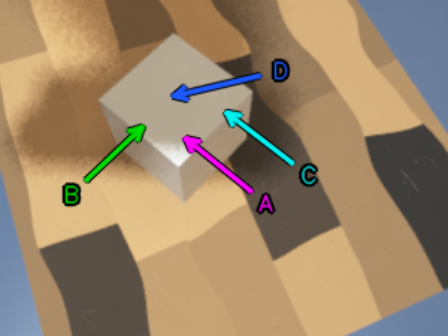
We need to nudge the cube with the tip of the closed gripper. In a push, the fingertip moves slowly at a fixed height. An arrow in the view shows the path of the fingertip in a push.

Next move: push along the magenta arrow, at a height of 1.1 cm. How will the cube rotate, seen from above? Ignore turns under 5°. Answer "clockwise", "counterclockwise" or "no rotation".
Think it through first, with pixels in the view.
The push goes from (250, 191) to (186, 138).
In the view, it goes mostly left.
The center of mass is at (179, 121). Projected to the push's height, it's at (181, 134).
The push's line passes through the center of mass.
Pushing left, through the center of mass, slides it with almost no turn.
Answer: no rotation
